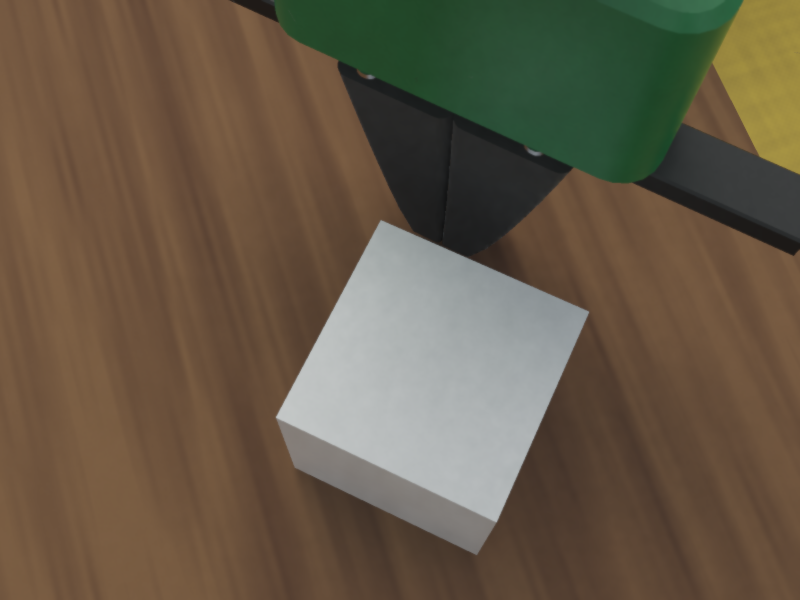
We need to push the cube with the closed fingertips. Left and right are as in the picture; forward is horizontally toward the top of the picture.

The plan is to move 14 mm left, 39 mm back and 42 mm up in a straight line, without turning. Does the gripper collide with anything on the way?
Yes
